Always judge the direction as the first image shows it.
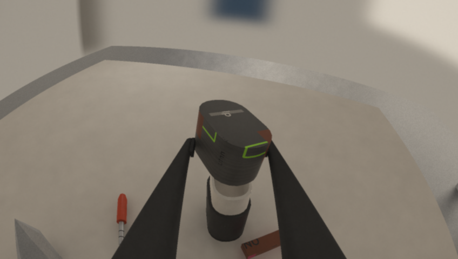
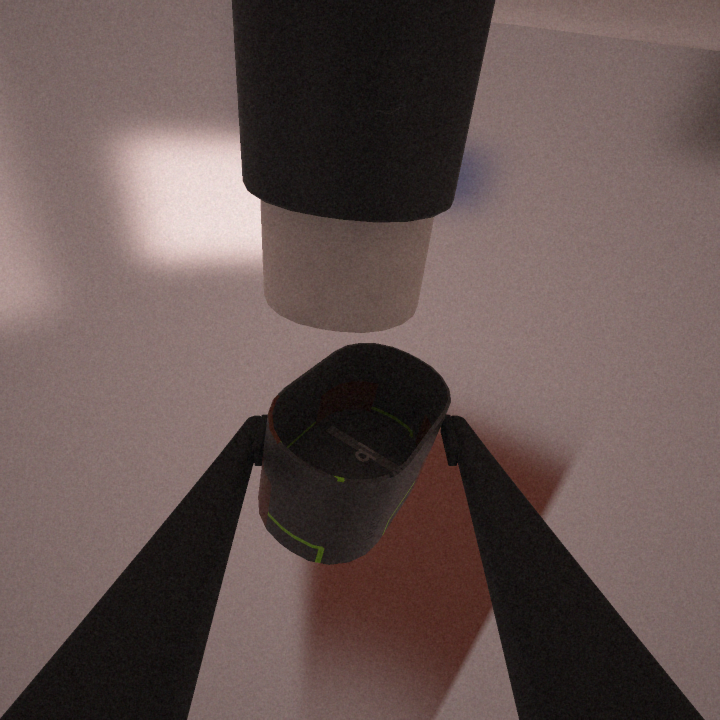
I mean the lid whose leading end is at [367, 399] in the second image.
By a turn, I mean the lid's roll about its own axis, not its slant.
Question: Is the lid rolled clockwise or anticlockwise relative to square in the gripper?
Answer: Anticlockwise
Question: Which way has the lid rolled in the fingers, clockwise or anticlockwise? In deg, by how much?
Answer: Anticlockwise, 31°
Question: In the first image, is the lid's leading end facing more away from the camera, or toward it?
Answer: Away
